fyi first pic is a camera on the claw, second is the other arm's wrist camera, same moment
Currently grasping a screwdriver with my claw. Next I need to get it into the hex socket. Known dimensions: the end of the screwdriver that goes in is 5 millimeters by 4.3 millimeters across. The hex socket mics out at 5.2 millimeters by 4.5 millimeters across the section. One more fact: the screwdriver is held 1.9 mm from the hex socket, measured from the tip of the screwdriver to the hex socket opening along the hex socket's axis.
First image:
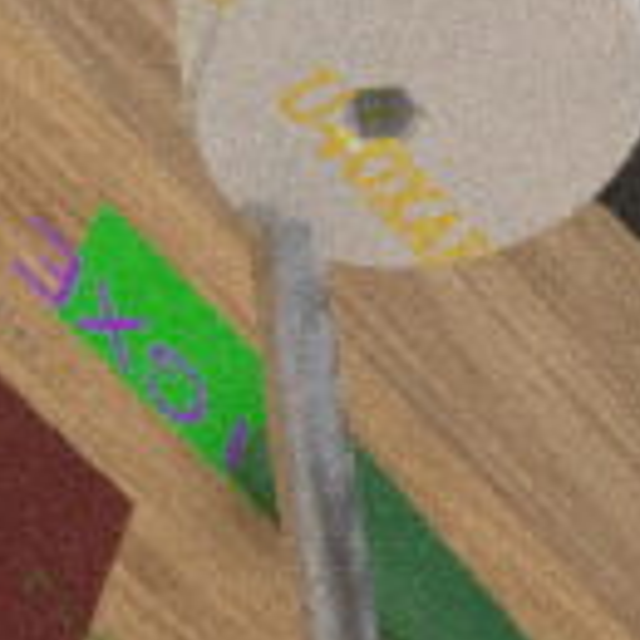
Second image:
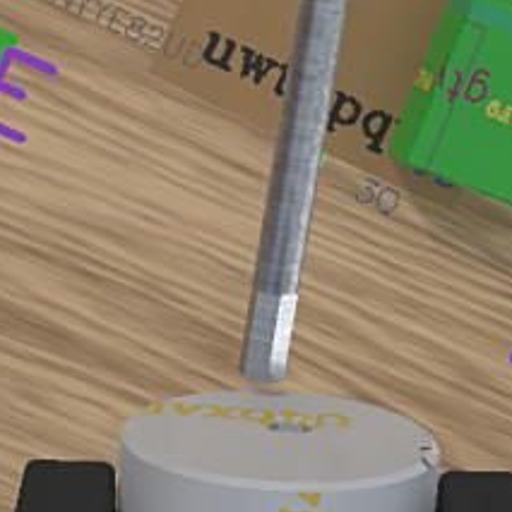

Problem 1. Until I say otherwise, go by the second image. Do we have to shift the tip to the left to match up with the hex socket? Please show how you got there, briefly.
Tip at [259, 377], hex socket at [289, 423]
Gap along the axis ≈ 1.9 mm
Pushed straight in, it lands at [259, 393]
Its miss has a component of 32.3 px to the left
Scale that way ≈ 9.72 px/mm
Offset = 32.3 / 9.72 = 3.3 mm
Answer: no

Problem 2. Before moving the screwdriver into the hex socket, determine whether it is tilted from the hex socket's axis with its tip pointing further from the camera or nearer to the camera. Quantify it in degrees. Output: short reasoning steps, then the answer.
If it were straight, the screwdriver would be seen about 75° from end-on
It's seen about 71° from end-on
Its tail end leans 75 - 71 = 4° nearer to the camera, so its tip points further from the camera
Answer: 4° further

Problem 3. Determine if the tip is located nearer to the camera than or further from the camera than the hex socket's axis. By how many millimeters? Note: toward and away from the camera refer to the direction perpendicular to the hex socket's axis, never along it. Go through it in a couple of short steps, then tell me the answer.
The second image: tip at [259, 377], hex socket at [289, 423]
The first image: tip at [284, 241], hex socket at [377, 120]
Let g be the gap along the axis, d the offset away from the second image's camera, and s the offset to the right in the second image
s ≈ -3.3 mm
In the second image it looks 4.7 mm out along the axis: 0.96 g + 0.28 d = 4.7
In the first image it looks -7.5 mm across the axis (right is positive): -0.88 d - 0.48 s = -7.5
Solving: g = 1.9 mm, d = 10.3 mm
Answer: 10.3 mm further

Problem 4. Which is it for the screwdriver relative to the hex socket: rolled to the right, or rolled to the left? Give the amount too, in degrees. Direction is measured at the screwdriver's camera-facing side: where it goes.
11° left
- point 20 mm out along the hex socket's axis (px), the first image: [411, 342]
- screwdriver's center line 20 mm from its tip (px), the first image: [310, 434]
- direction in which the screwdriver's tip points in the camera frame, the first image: [-0.09, -0.71, 0.70]
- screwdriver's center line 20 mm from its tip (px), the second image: [290, 196]
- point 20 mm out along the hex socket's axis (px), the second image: [300, 226]
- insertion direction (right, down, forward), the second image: [-0.05, 0.99, 0.14]
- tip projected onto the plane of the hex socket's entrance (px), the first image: [281, 222]

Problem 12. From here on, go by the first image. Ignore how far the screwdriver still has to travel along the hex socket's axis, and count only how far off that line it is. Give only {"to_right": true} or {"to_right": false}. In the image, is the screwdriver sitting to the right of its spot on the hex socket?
{"to_right": false}
